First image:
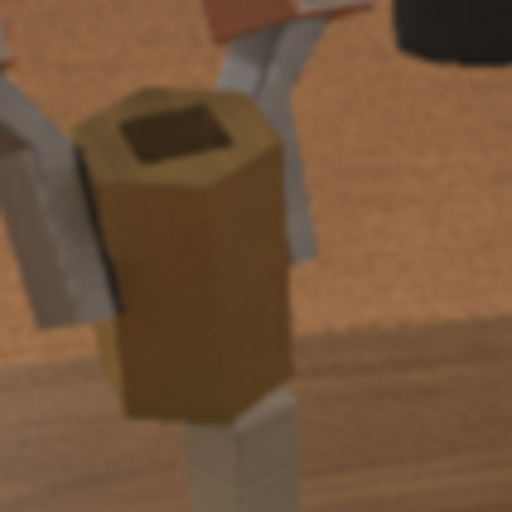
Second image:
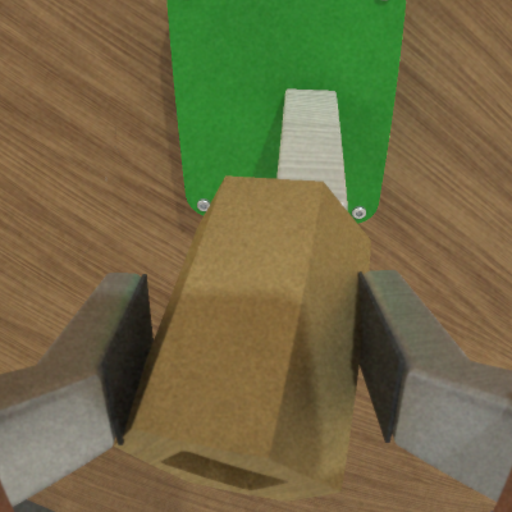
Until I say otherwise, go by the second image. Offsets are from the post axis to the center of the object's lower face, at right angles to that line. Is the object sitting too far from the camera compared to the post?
No
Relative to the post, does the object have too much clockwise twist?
Yes.
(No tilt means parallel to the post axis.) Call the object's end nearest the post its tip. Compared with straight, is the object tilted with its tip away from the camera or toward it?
It's tilted with its tip toward the camera.
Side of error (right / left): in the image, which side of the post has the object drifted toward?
Left
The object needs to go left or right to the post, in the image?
Right
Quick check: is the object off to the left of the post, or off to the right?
It's off to the left.
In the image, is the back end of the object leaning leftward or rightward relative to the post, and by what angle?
Leftward, 7°
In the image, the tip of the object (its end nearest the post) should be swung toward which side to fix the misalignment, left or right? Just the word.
left
